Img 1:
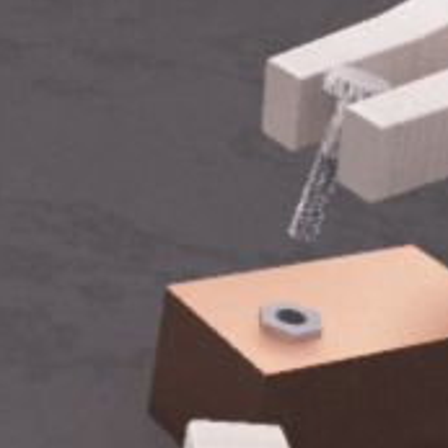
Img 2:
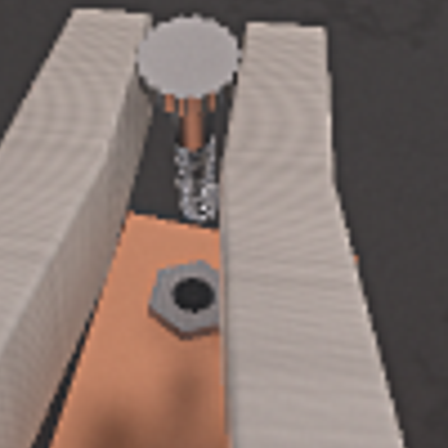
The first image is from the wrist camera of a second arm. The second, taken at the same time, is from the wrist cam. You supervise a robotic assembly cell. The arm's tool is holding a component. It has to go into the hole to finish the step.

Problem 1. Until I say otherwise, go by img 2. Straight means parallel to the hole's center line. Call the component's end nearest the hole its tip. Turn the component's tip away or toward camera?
toward

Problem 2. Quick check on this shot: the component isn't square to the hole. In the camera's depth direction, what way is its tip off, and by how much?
Away from the camera, 9°

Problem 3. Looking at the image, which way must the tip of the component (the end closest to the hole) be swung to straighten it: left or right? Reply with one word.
left

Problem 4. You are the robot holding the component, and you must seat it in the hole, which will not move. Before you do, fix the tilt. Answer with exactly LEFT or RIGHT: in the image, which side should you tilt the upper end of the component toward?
RIGHT

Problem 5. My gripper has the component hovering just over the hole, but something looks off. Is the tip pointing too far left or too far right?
Too far right.

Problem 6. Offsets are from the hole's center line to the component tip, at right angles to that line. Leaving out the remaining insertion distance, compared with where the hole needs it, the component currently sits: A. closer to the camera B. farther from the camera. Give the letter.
B
